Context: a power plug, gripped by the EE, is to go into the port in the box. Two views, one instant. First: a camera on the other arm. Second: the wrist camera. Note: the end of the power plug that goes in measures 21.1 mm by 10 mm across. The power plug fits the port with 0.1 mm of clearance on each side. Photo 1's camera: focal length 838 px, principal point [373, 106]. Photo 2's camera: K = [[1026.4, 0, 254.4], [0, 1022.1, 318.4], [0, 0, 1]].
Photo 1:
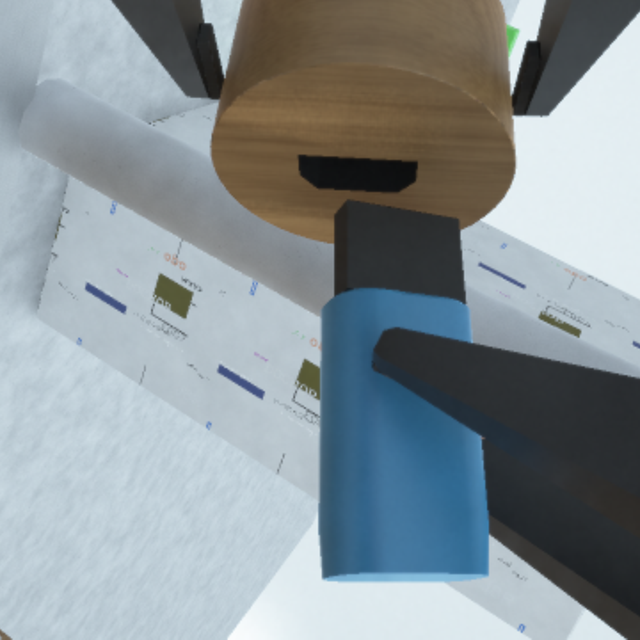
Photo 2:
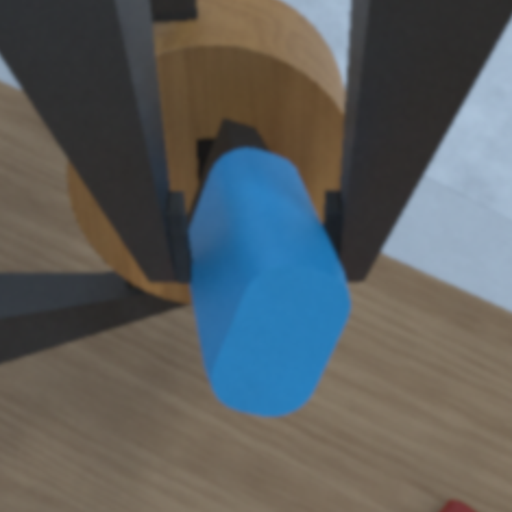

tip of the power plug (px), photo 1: [392, 220]
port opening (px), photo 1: [357, 174]
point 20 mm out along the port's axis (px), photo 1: [350, 272]
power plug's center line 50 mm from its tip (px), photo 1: [404, 538]
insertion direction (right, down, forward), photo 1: [0.05, -0.76, 0.65]
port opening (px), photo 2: [225, 190]
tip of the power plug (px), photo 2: [229, 179]
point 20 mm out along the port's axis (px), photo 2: [225, 245]
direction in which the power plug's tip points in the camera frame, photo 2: [-0.14, -0.51, 0.85]
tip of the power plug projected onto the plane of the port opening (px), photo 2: [229, 157]
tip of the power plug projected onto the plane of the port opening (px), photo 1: [394, 179]
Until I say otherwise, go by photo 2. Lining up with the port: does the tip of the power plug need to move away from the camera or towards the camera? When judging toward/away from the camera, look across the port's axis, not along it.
away
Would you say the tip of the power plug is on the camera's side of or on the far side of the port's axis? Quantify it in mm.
camera's side, 6.7 mm
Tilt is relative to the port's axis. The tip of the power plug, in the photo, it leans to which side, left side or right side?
left
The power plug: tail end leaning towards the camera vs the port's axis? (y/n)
yes
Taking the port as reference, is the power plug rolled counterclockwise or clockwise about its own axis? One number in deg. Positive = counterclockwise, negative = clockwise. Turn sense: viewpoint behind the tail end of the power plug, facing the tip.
-22
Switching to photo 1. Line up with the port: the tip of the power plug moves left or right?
left
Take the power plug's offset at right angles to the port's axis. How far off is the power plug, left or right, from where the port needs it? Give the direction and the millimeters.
6.7 mm right
